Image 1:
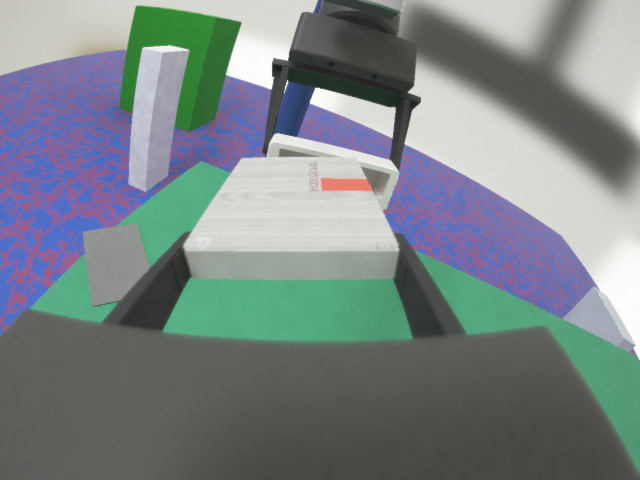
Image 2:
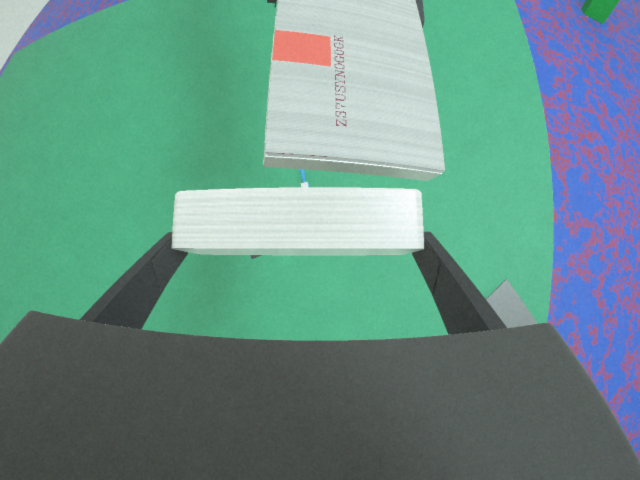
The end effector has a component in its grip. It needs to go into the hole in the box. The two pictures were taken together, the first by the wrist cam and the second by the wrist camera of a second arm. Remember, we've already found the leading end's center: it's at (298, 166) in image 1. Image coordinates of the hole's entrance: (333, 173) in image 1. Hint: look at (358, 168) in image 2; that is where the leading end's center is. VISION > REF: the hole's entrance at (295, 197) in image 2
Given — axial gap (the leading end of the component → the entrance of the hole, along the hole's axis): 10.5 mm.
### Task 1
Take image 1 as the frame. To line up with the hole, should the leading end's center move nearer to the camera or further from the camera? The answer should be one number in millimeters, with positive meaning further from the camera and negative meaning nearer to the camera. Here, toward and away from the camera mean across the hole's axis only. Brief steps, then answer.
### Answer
Image 1: leading end at (298, 166), hole at (333, 173)
Image 2: leading end at (358, 168), hole at (295, 197)
Let g be the gap along the axis, d the offset away from image 1's camera, and s the offset to the right in image 1
s ≈ -22.3 mm
In image 1 it looks -8.6 mm out along the axis: 0.35 g + 0.92 d + 0.14 s = -8.6
In image 2 it looks 11.5 mm out along the axis: 0.97 g - 0.25 d + 0.05 s = 11.5
Solving: g = 10.4 mm, d = -9.9 mm
Answer: 9.9

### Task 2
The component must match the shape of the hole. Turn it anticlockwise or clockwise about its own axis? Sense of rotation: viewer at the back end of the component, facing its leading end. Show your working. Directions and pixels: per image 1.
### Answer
Across its leading end, its midline runs from (243, 167) to (354, 167)
Matched to the hole, that would run from (244, 155) to (352, 178)
So it's rolled about 13° anticlockwise
Answer: clockwise

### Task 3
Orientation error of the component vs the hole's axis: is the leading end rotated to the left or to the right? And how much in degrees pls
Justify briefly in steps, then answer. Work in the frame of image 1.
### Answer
Leading end at (298, 166)
50 mm back along its center line: (295, 197)
If it were straight, that would be at (295, 200)
The difference has a component of 0.6 px to the right
At about 2.05 px/mm, that's 0.6 / 2.05 = 0.3 mm
Its back end leans asin(0.3 / 50) = 0° that way
Answer: 0°

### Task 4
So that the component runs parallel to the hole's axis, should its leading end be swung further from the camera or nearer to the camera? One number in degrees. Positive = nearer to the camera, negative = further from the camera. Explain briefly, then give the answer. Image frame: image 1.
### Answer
If it were straight, the component would be seen about 19° from end-on
It's seen about 17° from end-on
Its back end leans 19 - 17 = 2° nearer to the camera, so its leading end points further from the camera
Answer: 2
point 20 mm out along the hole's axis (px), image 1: (335, 185)
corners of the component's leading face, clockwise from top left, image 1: (243, 159), (354, 158), (353, 175), (244, 176)
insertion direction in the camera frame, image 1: [-0.03, -0.54, 0.84]
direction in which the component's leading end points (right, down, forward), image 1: [-0.03, -0.51, 0.86]
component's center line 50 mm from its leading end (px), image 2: (353, 64)
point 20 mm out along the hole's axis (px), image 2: (296, 149)
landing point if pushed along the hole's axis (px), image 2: (359, 195)
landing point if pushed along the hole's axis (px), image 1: (299, 161)
